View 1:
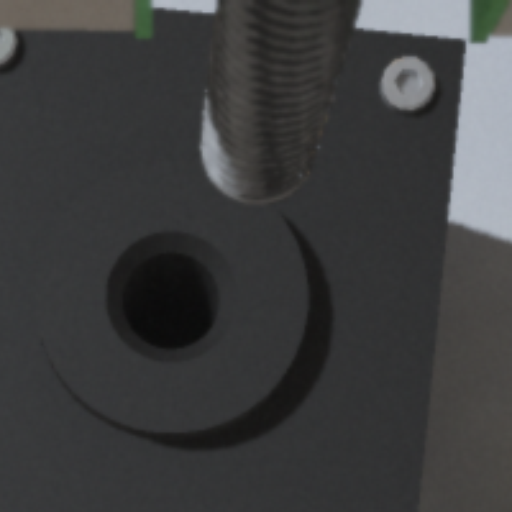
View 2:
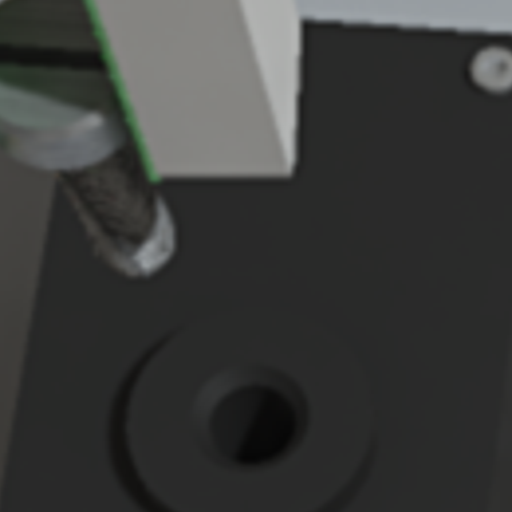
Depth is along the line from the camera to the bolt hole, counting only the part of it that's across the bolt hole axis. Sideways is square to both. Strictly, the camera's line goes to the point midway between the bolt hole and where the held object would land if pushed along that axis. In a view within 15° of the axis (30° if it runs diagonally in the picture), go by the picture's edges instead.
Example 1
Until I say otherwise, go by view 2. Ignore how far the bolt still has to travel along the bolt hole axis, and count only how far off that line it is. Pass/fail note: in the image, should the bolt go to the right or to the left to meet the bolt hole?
To the right
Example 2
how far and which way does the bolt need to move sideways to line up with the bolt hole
5 mm right
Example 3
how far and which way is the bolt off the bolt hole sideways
5 mm left
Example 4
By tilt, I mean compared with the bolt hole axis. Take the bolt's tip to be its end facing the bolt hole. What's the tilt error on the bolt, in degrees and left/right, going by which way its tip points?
2.0° right
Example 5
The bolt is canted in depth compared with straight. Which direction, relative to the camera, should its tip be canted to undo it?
Toward the camera
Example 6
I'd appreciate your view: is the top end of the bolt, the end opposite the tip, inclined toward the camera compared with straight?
Yes
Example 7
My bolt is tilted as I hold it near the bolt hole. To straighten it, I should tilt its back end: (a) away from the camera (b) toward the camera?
a
